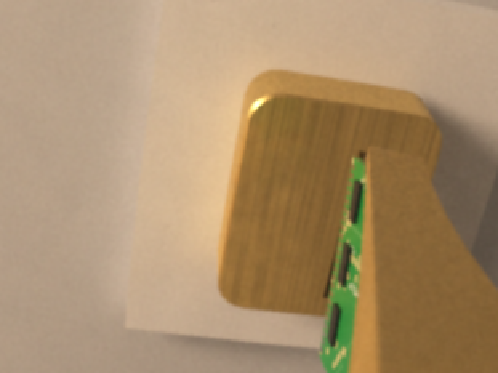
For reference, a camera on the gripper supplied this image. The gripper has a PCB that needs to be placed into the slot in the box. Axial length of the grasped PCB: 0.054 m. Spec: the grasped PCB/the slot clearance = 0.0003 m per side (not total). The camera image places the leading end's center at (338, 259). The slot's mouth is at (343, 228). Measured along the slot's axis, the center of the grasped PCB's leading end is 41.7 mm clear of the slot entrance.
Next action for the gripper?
Swing the PCB's rear end 7° left and 16° away from the camera, pivoting on its leading end. Move the PCB 0.0032 m right and 0.0175 m away from the camera. Then push it straight in.
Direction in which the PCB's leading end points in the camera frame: [-0.20, -0.21, 0.96]
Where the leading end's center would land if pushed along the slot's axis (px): (320, 178)
